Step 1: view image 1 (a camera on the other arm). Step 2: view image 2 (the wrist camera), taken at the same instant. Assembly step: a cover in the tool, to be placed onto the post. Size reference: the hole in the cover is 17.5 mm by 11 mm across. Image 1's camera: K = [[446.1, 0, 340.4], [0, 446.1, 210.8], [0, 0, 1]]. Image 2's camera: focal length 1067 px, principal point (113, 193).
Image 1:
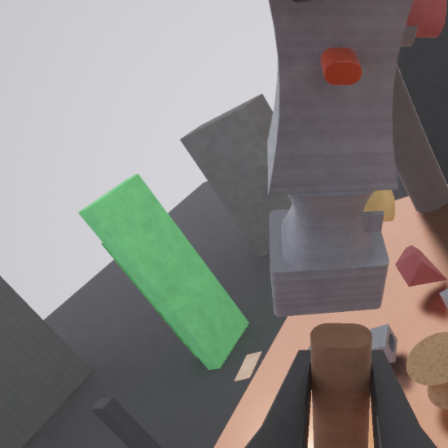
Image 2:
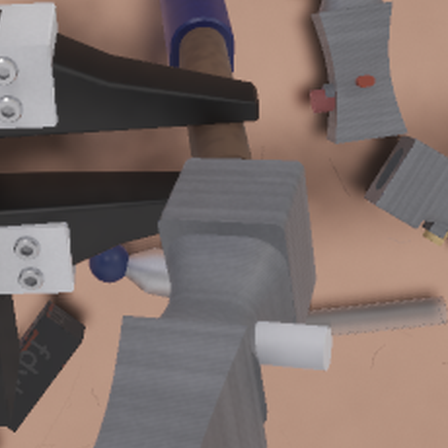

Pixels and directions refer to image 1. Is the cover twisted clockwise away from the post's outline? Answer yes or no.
No
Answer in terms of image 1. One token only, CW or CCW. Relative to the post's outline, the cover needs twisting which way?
CW
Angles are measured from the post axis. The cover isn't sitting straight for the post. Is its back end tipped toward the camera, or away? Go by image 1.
Toward
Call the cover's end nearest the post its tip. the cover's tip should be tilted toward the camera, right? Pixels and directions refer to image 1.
yes
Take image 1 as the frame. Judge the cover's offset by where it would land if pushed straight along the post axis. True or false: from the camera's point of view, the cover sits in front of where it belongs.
False
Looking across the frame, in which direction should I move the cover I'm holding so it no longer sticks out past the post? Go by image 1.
To the right.
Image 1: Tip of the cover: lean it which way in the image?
Right
